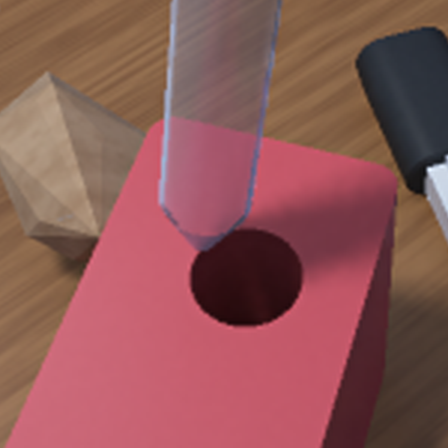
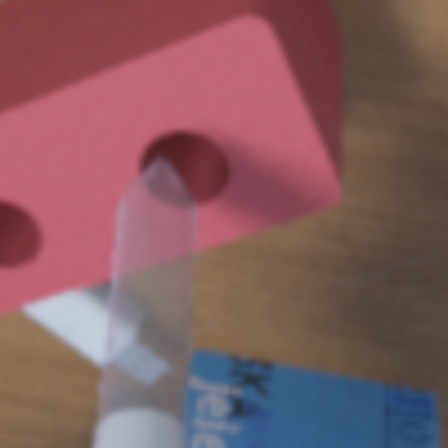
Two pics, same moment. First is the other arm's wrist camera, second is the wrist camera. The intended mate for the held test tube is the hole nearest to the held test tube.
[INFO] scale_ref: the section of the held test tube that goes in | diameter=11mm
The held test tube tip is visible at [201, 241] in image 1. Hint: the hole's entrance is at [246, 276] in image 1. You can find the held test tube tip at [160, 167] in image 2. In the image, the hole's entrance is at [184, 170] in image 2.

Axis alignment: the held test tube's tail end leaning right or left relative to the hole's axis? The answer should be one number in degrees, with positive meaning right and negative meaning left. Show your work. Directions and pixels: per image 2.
Tip at [160, 167]
50 mm back along its center line: [142, 421]
If it were straight, that would be at [113, 395]
The difference has a component of 33.9 px right
At about 8.19 px/mm, that's 33.9 / 8.19 = 4.1 mm
Its tail end leans asin(4.1 / 50) = 5° that way, so its tip points left
So: 5
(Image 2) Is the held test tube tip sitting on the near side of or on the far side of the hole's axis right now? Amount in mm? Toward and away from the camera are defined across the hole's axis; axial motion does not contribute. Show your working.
Image 2: tip at [160, 167], hole at [184, 170]
Image 1: tip at [201, 241], hole at [246, 276]
Let g be the gap along the axis, d the offset away from image 2's camera, and s the offset to the right in image 2
s ≈ -3.6 mm
In image 2 it looks 0.2 mm out along the axis: 0.55 g + 0.83 d + 0.01 s = 0.2
In image 1 it looks 4.5 mm out along the axis: 0.53 g - 0.7 d + 0.48 s = 4.5
Solving: g = 6.5 mm, d = -4.0 mm
So: Near side, 4.0 mm
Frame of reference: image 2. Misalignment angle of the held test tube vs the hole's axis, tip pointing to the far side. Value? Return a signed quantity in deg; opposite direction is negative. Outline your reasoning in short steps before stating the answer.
If it were straight, the held test tube would be seen about 33° from end-on
It's seen about 38° from end-on
Its tail end leans 38 - 33 = 5° to the far side, so its tip points to the near side
So: -5
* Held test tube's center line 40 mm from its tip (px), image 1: [224, 30]
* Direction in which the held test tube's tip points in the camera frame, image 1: [-0.10, 0.68, 0.73]
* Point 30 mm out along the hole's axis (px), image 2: [162, 289]
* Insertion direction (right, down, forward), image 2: [0.13, -0.69, 0.71]
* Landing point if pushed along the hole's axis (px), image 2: [165, 143]
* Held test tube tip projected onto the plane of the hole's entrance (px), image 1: [204, 270]
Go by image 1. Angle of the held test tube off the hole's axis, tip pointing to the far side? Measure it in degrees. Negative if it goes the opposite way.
1
